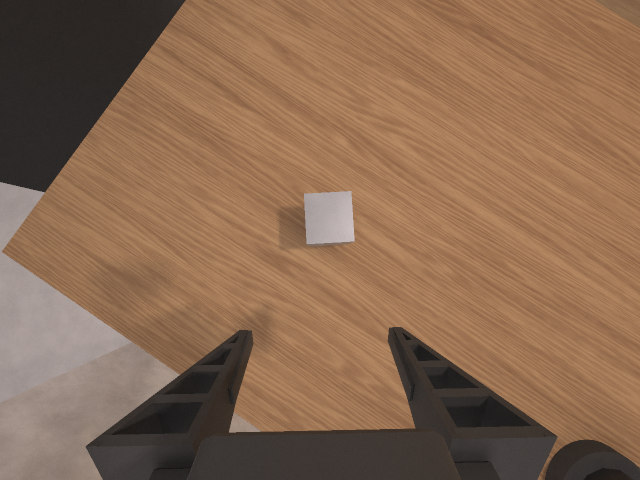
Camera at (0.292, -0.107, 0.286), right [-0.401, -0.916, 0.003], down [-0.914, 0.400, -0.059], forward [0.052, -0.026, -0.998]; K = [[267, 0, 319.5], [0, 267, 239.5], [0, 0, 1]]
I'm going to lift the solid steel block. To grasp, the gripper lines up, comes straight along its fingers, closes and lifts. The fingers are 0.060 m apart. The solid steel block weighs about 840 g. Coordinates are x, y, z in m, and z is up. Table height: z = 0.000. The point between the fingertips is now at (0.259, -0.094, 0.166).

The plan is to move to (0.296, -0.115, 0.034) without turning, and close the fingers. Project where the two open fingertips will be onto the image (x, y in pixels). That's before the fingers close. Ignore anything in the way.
(292, 248) and (355, 247)

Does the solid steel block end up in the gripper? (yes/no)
no

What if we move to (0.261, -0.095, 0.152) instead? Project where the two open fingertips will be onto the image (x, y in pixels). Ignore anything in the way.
(259, 324) and (380, 322)
